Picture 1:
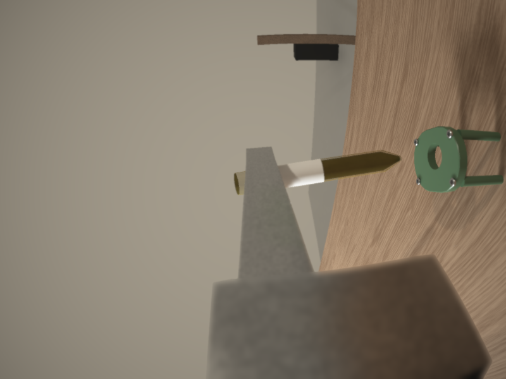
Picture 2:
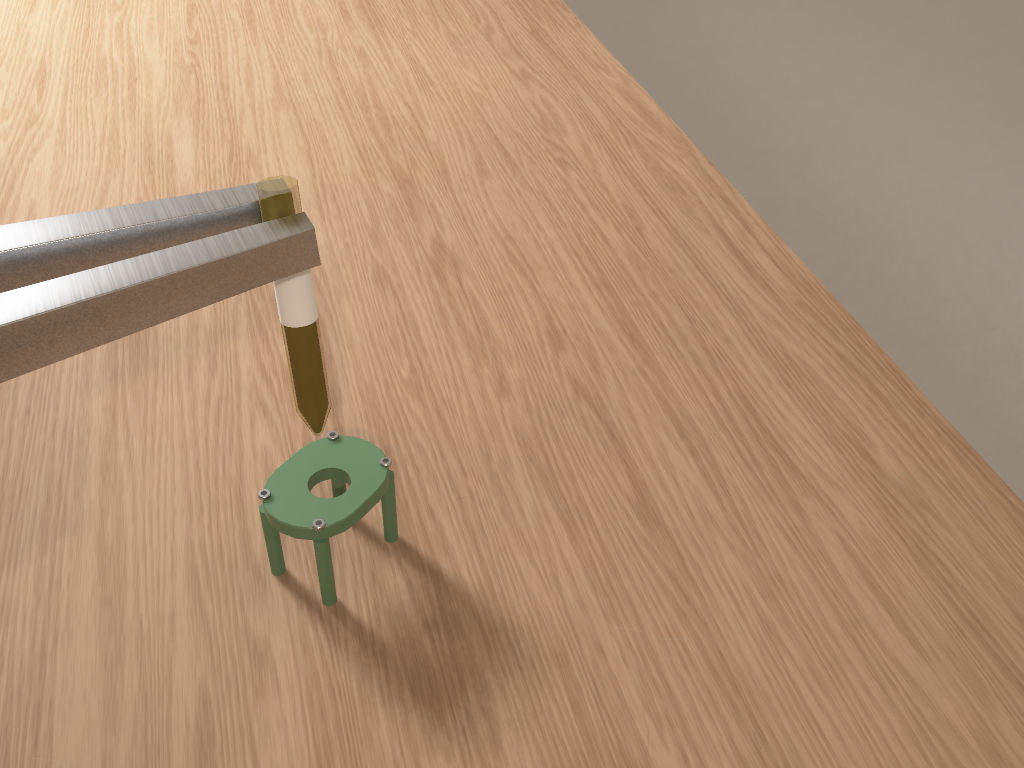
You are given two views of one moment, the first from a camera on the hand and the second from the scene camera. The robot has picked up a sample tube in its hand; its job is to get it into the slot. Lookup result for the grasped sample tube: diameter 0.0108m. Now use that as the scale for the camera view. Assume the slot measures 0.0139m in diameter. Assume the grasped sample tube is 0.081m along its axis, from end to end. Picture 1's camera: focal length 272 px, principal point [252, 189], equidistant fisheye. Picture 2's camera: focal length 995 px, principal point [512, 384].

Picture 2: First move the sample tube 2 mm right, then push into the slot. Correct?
Not yet. Tilt the sample tube's tail end 7° toward the camera, pivoting on its tip. Then make that move, and slide it straight in.
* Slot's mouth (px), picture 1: [434, 156]
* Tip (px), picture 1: [400, 158]
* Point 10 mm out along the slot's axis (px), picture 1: [419, 156]
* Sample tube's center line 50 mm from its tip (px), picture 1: [302, 173]
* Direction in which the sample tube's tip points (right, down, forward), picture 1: [0.98, -0.16, -0.13]
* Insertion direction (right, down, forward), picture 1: [1.00, -0.05, -0.06]
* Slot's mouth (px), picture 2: [329, 482]
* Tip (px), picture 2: [317, 433]
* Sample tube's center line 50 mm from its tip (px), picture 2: [294, 289]
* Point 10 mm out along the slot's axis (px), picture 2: [326, 460]
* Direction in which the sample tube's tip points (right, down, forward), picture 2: [0.03, 0.84, 0.54]
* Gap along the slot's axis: 22 mm
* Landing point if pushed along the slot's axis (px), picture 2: [324, 484]
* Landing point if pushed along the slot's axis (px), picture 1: [435, 157]
